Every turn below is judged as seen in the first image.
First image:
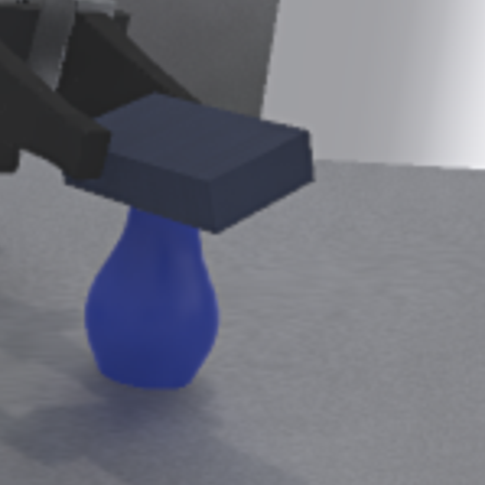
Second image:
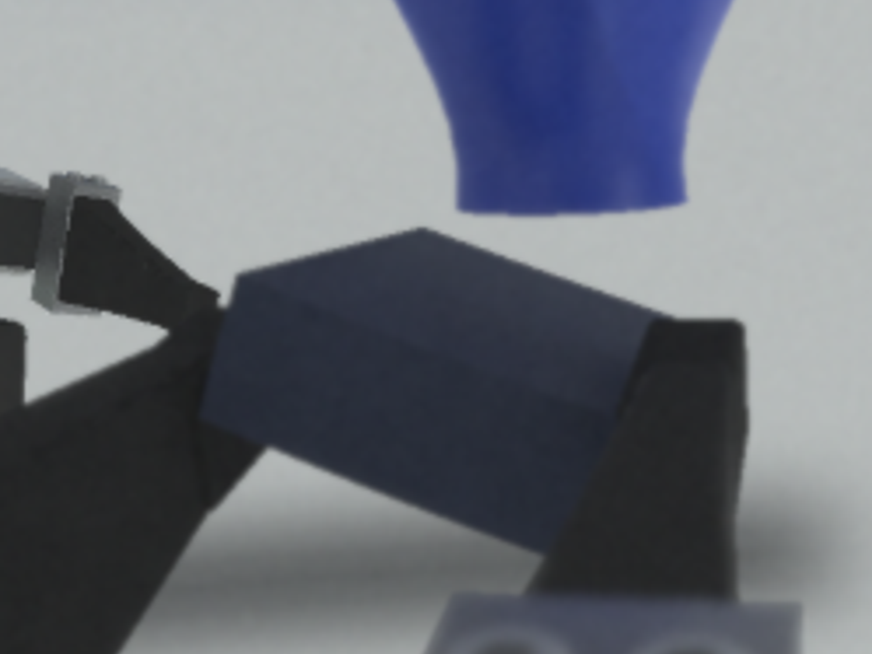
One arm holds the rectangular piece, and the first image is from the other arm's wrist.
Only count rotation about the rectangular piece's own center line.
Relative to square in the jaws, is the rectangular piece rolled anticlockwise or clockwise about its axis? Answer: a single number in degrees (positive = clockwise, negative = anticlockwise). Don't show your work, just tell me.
-19
